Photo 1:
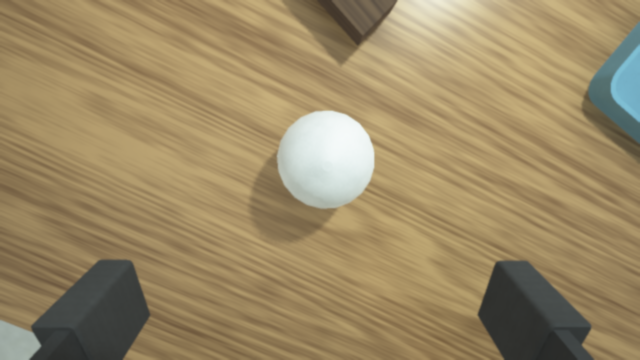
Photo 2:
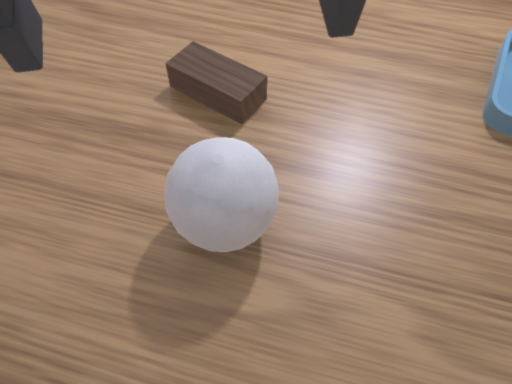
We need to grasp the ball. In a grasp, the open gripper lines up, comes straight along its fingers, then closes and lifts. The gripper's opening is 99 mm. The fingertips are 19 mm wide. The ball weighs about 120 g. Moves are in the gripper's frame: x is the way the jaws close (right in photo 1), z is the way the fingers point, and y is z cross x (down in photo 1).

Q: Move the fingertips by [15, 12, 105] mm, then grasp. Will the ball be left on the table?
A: Yes.
